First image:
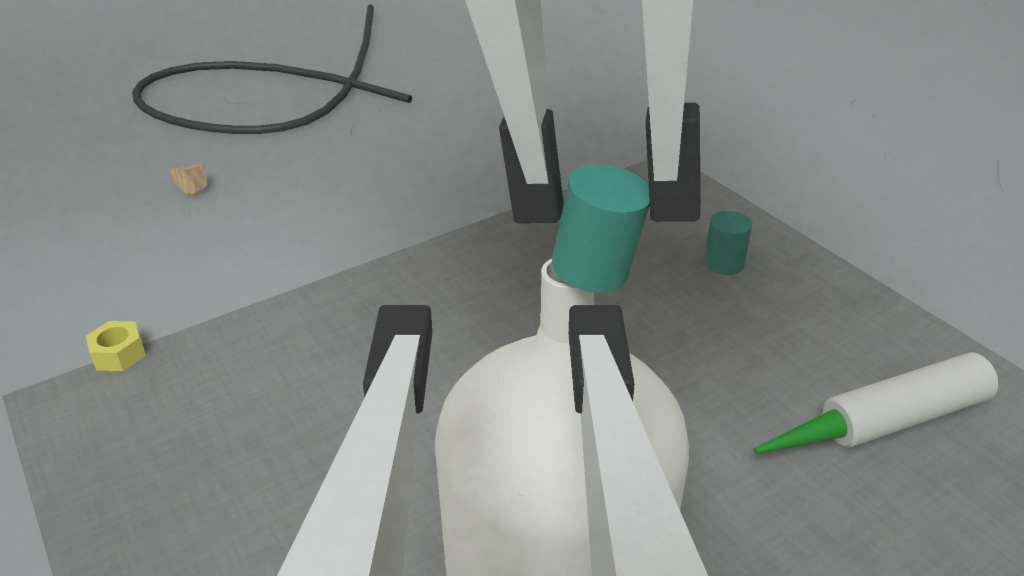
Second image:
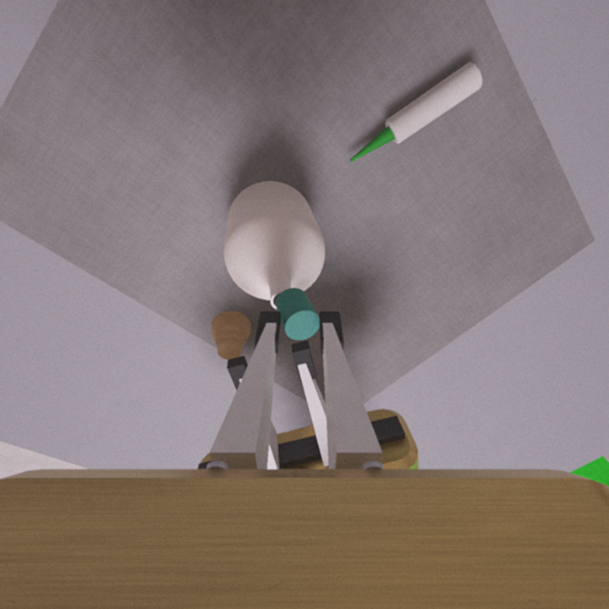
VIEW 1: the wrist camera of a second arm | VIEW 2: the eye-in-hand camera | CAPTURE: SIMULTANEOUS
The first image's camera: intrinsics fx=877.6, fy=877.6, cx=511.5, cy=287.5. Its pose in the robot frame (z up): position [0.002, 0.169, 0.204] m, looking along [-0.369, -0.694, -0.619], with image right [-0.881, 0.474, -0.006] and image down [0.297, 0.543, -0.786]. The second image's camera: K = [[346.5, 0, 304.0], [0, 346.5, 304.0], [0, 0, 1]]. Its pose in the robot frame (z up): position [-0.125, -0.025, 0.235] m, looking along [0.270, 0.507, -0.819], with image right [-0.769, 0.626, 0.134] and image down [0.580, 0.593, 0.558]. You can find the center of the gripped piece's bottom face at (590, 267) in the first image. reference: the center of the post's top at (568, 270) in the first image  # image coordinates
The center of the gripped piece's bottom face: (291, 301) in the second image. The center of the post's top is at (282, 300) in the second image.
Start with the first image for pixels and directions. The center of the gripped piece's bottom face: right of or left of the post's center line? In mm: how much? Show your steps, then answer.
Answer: Leading end at (590, 267), post at (568, 270)
Gap along the axis ≈ 1.3 mm
Pushed straight on, it lands at (589, 272)
Its miss has a component of 21.5 px right
Scale that way ≈ 5.02 px/mm
Offset = 21.5 / 5.02 = 4.3 mm
=> 4.3 mm right

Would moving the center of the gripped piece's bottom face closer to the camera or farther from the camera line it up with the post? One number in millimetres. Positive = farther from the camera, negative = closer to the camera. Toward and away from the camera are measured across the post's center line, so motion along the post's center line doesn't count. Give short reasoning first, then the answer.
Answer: The first image: leading end at (590, 267), post at (568, 270)
The second image: leading end at (291, 301), post at (282, 300)
Let g be the gap along the axis, d the offset away from the first image's camera, and s the offset to the right in the first image
s ≈ 4.3 mm
In the first image it looks 0.7 mm out along the axis: 0.8 g + 0.6 d - 0.01 s = 0.7
In the second image it looks 1.0 mm out along the axis: 0.56 g - 0.83 d - 0.01 s = 1.0
Solving: g = 1.2 mm, d = -0.4 mm
=> 0.4

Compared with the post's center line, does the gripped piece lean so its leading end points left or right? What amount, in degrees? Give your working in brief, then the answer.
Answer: Leading end at (590, 267)
10 mm back along its center line: (600, 227)
If it were straight, that would be at (592, 225)
The difference has a component of 7.8 px right
At about 5.25 px/mm, that's 7.8 / 5.25 = 1.5 mm
Its tail end leans asin(1.5 / 10) = 9° that way, so its leading end points left
=> 9° left
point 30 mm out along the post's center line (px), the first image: (574, 136)
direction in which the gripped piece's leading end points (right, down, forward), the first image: [-0.14, 0.76, 0.64]
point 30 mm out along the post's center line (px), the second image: (288, 342)
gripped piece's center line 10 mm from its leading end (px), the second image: (297, 313)
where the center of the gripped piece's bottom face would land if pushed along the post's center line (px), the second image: (291, 300)
